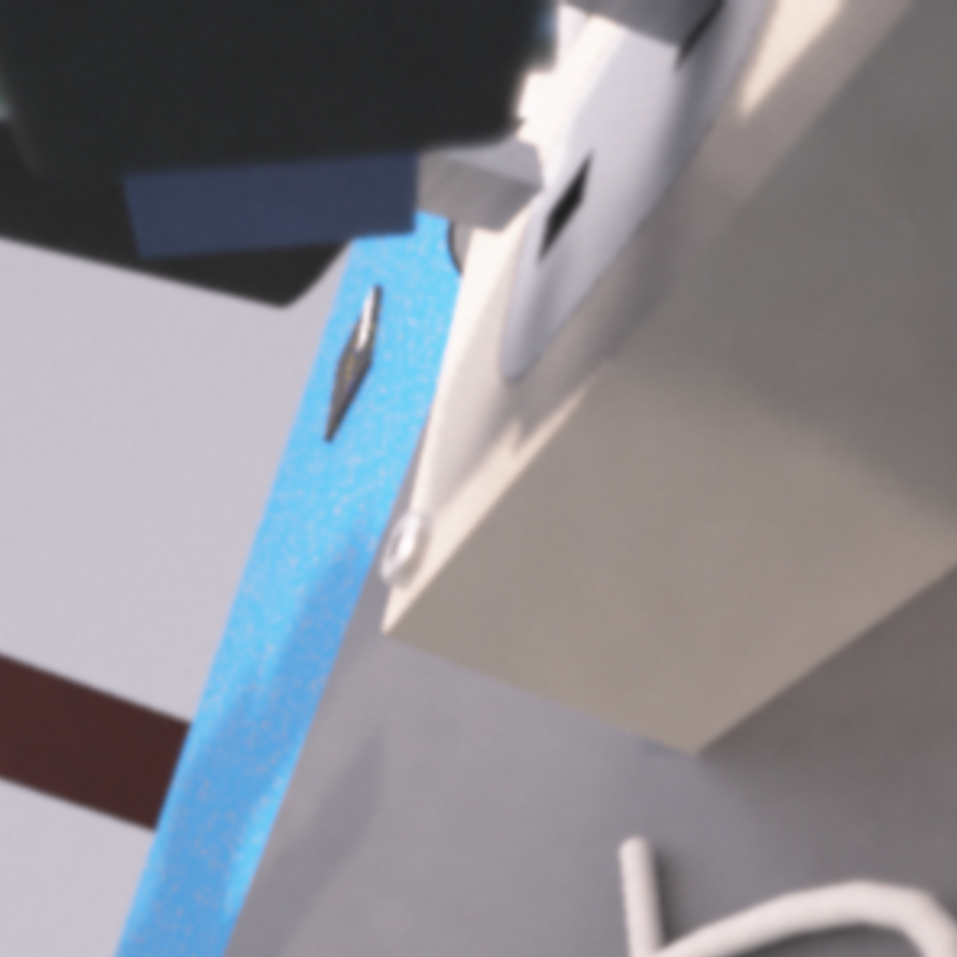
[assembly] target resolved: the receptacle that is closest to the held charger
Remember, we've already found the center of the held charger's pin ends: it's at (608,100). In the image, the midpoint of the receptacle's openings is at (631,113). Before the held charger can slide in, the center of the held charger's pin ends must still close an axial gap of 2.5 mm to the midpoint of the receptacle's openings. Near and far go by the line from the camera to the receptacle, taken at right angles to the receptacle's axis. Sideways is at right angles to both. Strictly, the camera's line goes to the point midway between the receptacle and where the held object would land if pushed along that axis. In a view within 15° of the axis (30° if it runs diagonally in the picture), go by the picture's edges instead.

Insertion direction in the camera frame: [0.91, 0.32, 0.27]
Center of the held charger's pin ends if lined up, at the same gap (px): (601,98)
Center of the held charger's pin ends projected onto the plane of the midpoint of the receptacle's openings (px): (638,115)
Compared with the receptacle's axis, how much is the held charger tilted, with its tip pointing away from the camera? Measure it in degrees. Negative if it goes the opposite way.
20
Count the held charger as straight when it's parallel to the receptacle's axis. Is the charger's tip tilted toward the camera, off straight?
No.
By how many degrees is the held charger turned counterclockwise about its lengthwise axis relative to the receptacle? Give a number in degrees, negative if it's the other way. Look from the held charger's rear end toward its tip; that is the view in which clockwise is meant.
0
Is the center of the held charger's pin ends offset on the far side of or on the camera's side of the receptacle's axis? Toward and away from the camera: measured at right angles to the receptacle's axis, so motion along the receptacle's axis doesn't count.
Camera's side
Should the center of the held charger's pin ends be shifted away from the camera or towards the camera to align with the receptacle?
Away
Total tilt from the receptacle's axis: 20°
